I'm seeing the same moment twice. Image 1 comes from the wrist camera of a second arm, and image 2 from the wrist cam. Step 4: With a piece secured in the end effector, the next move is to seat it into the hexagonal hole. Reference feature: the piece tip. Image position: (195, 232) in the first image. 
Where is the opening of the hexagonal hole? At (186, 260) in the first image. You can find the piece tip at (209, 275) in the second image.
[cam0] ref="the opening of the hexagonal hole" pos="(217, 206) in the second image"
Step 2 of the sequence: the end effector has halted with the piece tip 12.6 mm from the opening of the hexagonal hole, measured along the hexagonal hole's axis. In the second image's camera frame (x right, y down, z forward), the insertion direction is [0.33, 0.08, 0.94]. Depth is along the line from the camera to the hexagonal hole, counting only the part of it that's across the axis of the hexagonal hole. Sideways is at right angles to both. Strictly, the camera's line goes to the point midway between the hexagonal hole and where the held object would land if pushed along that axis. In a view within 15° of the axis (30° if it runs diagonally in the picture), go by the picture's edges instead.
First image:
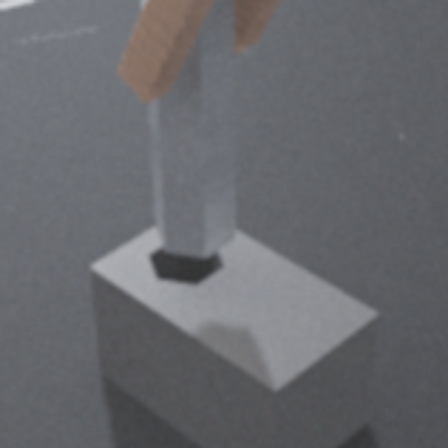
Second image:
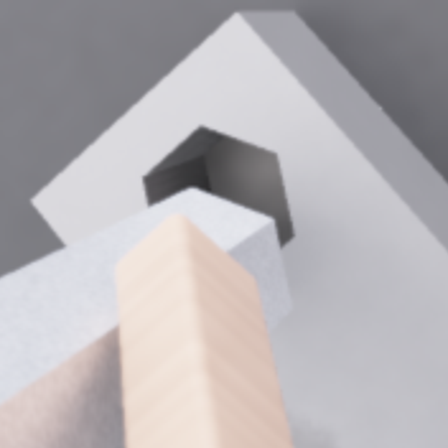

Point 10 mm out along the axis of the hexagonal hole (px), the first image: (184, 227)
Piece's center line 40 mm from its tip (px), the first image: (190, 79)
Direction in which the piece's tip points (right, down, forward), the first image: [0.06, 0.75, 0.66]
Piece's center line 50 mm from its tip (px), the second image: (51, 386)
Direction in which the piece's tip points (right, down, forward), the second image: [0.34, 0.06, 0.94]
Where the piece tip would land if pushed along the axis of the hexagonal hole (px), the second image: (236, 257)
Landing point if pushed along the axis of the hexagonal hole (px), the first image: (196, 275)
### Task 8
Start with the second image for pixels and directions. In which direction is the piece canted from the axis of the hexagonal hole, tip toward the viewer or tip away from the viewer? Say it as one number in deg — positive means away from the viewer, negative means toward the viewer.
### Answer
-1
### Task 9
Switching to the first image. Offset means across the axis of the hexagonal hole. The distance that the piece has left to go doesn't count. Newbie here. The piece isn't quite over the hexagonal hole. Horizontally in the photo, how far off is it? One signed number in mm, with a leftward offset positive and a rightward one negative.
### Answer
-2.3 mm
